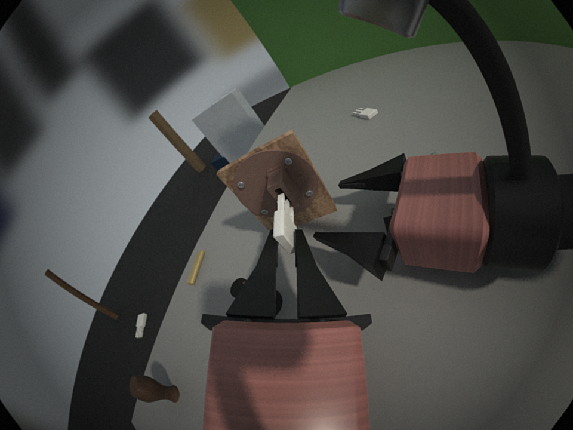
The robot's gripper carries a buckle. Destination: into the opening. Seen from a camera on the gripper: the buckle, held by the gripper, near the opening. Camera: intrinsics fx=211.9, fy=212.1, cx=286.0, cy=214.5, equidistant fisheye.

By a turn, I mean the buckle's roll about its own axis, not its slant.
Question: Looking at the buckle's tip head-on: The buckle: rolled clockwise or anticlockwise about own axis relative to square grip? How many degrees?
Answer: Clockwise, 27 deg

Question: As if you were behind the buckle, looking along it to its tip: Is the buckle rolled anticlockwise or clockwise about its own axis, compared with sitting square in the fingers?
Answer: Anticlockwise

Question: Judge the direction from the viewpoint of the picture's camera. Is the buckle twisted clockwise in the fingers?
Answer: No

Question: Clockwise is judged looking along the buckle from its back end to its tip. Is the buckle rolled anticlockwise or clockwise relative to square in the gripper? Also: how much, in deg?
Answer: Anticlockwise, 27 deg
